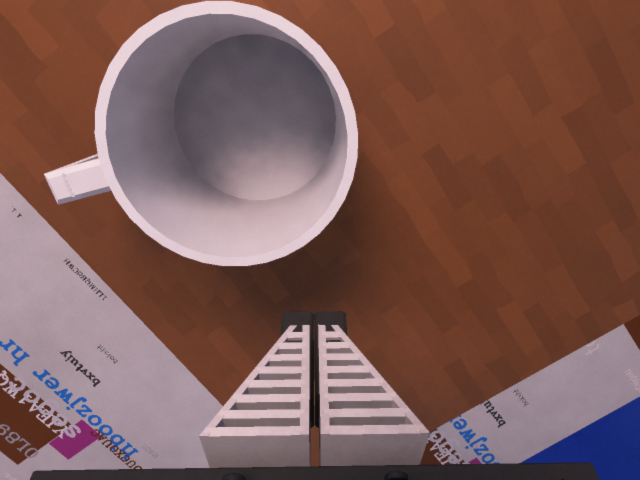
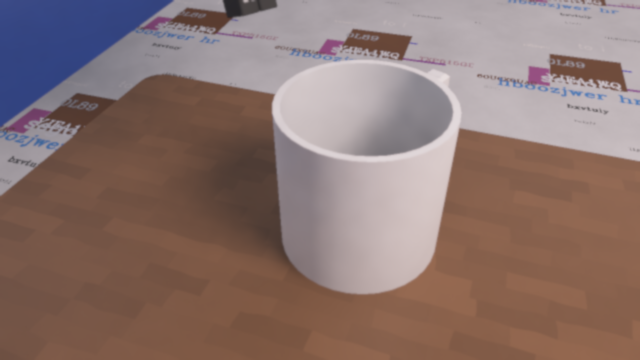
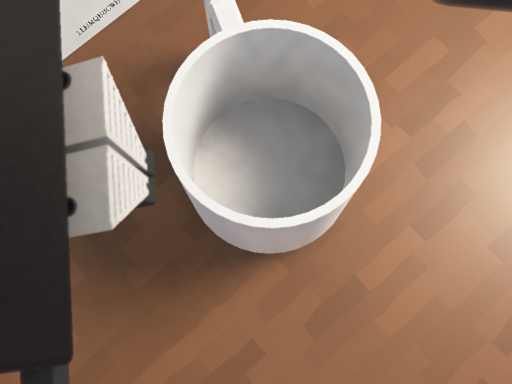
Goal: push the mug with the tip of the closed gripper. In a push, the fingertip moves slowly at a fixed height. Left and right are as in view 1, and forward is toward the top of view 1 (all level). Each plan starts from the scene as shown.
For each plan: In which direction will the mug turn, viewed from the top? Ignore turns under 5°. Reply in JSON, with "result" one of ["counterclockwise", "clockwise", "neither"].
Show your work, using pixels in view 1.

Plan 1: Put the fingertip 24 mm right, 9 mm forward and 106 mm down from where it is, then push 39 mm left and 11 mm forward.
Center of mass: (234, 132)
Path: (360, 207) to (283, 186)
Looking along the push, its line passes 23 mm left of the center of mass.
Pushing on the left turns it clockwise.
Answer: {"result": "clockwise"}

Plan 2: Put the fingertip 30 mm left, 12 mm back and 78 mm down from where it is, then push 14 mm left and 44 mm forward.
Center of mass: (234, 132)
Path: (248, 266) to (209, 171)
Looking along the push, its line passes 15 mm left of the center of mass.
Pushing on the left turns it clockwise.
Answer: {"result": "clockwise"}
